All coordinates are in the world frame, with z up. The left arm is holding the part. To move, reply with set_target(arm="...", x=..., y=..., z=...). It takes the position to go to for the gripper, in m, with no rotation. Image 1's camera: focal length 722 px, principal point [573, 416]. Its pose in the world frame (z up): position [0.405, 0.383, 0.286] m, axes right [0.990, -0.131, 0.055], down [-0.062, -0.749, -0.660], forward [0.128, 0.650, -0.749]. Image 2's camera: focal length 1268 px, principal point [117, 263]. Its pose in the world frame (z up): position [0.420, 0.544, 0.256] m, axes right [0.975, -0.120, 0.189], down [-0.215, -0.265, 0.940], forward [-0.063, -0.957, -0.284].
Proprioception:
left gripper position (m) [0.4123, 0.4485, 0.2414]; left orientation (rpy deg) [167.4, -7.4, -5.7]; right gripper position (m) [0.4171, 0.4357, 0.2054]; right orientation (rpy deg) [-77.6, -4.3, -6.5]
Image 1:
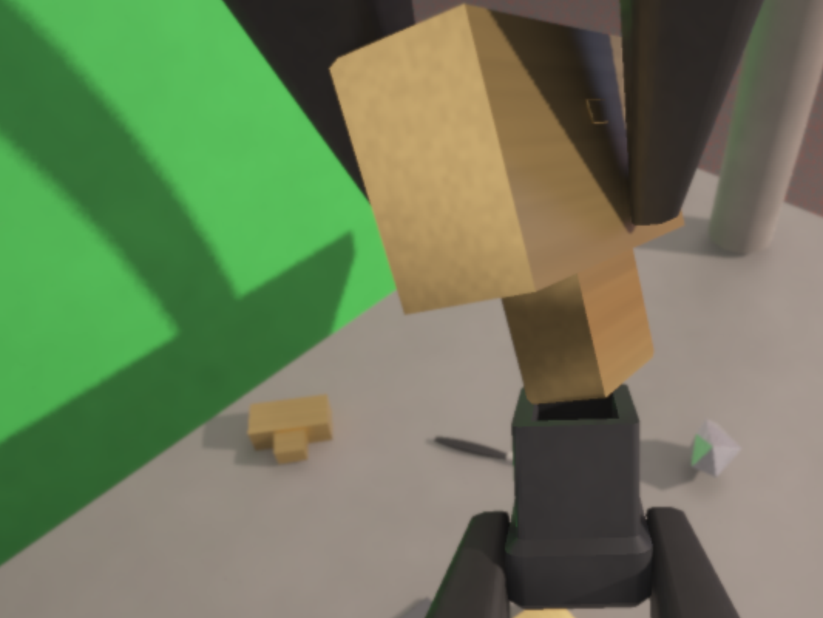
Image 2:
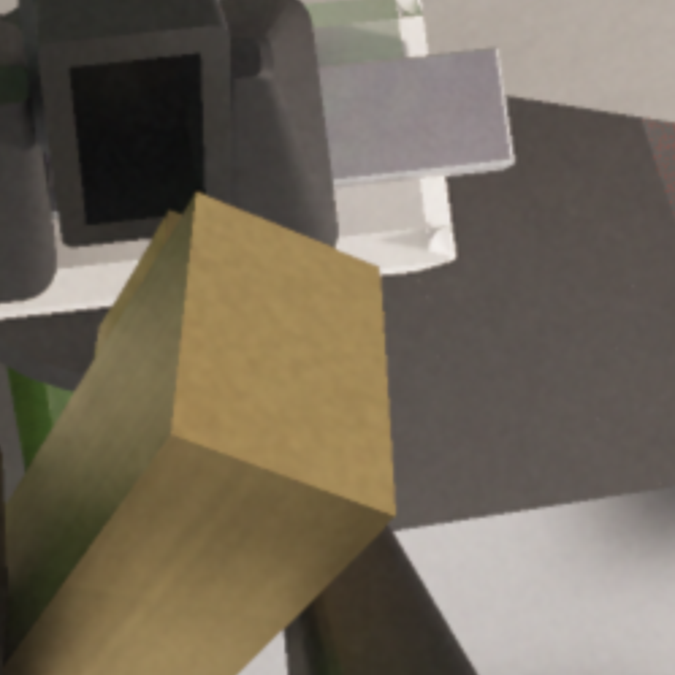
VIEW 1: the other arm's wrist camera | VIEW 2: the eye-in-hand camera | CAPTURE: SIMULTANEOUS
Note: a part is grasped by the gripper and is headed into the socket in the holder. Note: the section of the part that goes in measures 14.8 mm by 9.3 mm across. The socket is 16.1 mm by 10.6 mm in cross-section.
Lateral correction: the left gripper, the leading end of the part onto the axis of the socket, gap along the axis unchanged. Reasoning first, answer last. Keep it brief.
Now at [0.4123, 0.4485, 0.2414]
Move by [-0.0008, 0.0096, -0.0063]
x: 0.4123 - 0.0008 = 0.4115
y: 0.4485 + 0.0096 = 0.4581
z: 0.2414 - 0.0063 = 0.2351
Final answer: set_target(arm="left", x=0.4115, y=0.4581, z=0.2351)

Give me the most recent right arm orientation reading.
[-77.6, -4.3, -6.5]

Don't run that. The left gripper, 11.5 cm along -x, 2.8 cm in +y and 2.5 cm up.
set_target(arm="left", x=0.2973, y=0.4765, z=0.2664)
